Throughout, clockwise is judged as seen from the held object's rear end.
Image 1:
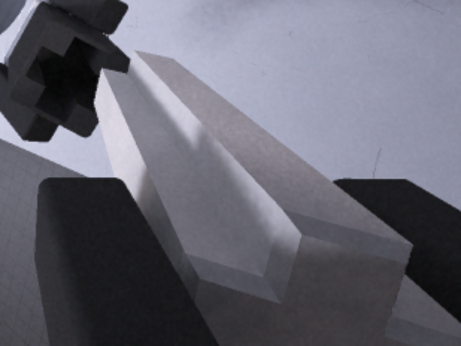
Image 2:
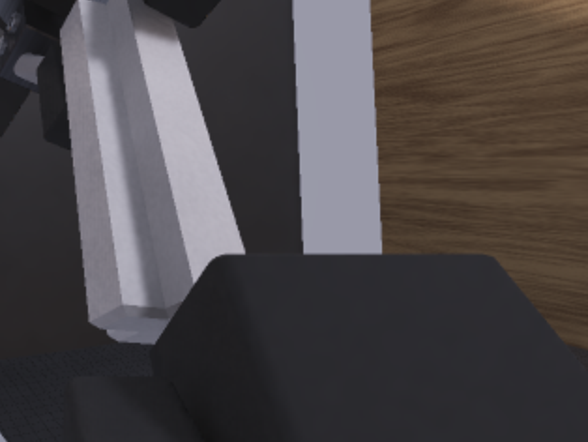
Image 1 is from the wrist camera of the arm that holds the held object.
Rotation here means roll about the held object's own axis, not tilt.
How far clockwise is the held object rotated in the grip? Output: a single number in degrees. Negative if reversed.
9.5
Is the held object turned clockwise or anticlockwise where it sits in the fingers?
clockwise
